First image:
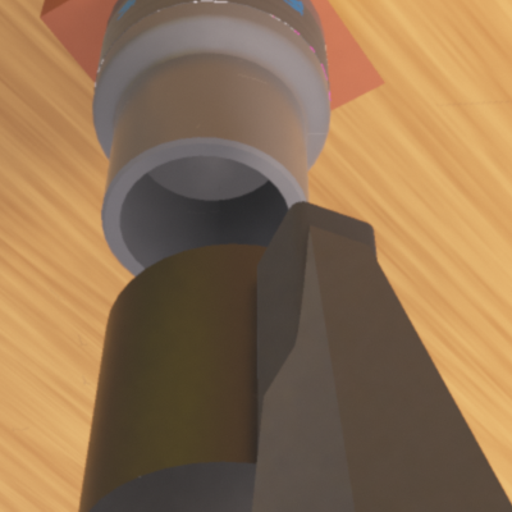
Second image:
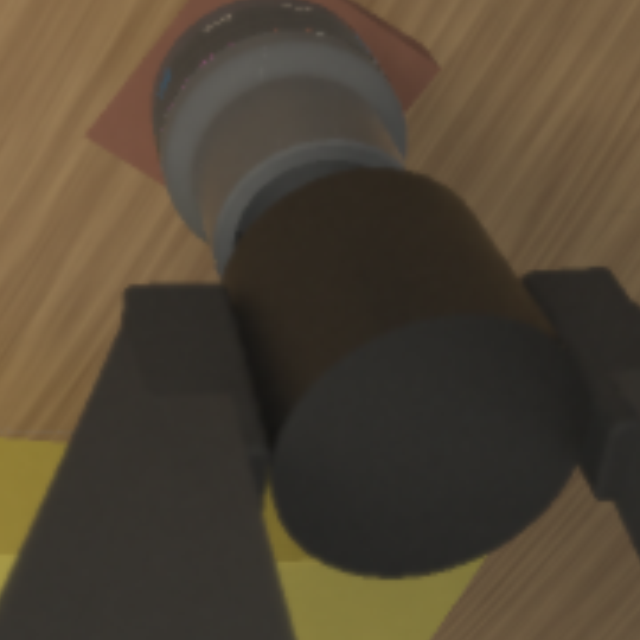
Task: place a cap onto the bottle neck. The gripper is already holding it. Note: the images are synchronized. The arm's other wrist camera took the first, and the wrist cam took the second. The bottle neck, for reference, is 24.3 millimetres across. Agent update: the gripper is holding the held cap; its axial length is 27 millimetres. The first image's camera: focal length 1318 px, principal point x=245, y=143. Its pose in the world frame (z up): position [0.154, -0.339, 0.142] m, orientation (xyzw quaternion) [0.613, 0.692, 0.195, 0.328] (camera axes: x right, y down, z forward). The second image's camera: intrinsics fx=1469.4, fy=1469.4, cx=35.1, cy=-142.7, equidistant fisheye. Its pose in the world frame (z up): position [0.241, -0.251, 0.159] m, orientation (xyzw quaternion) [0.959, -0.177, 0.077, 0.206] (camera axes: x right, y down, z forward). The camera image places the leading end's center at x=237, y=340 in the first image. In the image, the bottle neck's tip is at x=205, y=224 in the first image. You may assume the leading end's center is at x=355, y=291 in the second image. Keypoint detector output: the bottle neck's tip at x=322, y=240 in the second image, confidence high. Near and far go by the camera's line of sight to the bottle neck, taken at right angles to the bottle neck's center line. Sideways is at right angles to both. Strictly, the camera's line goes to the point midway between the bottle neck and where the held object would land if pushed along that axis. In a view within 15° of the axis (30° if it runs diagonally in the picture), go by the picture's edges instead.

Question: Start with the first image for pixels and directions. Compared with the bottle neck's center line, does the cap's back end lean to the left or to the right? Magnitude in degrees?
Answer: left, 1°
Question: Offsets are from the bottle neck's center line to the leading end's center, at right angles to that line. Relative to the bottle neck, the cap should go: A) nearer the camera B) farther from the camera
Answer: A
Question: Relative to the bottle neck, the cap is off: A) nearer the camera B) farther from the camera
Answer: B
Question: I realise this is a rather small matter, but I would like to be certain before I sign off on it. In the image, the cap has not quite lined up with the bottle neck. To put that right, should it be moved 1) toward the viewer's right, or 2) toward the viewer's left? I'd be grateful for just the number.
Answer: 2
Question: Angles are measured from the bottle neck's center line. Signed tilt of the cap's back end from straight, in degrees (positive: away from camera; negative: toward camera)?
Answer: +2°
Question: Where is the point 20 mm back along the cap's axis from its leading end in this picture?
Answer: x=231, y=496
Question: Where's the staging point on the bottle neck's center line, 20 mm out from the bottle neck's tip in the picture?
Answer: x=198, y=347
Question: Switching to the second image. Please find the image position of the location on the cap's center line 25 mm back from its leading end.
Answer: x=426, y=439
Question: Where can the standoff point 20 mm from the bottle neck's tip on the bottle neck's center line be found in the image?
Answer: x=361, y=336
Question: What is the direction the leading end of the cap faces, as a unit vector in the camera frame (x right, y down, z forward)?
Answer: [-0.05, -0.24, 0.97]
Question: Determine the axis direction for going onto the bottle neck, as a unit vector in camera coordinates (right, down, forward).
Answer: [-0.02, -0.24, 0.97]
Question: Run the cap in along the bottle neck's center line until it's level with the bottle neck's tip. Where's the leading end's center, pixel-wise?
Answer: x=319, y=208
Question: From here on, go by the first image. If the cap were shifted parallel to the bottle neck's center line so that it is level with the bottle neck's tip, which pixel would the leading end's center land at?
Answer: x=239, y=231
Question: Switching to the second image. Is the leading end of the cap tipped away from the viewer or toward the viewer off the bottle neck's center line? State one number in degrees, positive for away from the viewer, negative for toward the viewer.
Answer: -1
